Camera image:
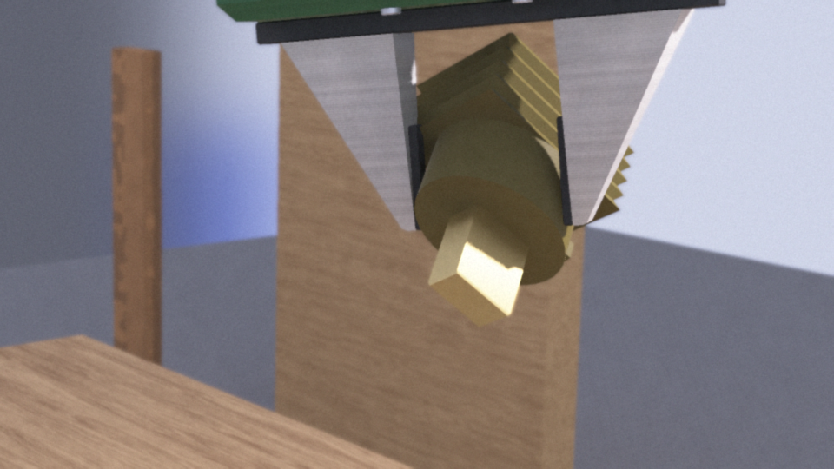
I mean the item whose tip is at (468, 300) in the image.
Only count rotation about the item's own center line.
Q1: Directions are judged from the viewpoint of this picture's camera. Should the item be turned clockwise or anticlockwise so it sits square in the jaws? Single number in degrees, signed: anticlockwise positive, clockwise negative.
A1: -28
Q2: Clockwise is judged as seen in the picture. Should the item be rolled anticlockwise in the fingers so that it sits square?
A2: no
